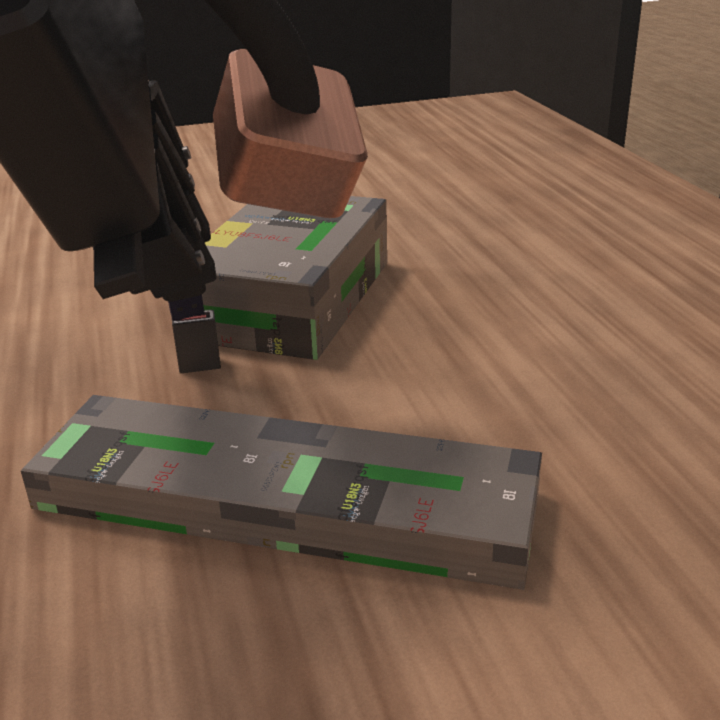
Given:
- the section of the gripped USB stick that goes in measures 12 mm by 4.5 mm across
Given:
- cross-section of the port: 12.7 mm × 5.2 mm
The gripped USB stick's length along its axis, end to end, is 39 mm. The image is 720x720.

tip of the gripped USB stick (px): (187, 313)
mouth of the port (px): (193, 316)
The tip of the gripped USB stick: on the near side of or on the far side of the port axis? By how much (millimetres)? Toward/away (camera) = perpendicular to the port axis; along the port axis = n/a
near side, 3 mm
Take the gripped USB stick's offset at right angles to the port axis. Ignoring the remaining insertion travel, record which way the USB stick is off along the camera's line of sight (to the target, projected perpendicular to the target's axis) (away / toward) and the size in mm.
Toward, 3 mm
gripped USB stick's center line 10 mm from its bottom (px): (184, 295)
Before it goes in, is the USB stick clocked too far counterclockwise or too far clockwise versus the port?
counterclockwise
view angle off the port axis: 63 deg
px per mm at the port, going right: 2.7
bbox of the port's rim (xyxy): [175, 311, 210, 321]
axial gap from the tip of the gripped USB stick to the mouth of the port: 3 mm
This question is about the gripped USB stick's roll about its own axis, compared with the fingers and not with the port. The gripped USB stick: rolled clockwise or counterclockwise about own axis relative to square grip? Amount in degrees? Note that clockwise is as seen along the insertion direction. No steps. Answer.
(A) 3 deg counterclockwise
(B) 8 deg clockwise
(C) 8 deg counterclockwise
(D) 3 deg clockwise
C
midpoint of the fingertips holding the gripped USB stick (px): (182, 259)
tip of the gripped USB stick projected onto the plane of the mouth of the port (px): (188, 320)
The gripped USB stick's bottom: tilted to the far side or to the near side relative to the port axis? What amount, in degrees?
far side, 20 deg
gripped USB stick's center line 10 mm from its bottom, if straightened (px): (184, 289)
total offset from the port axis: 4 mm
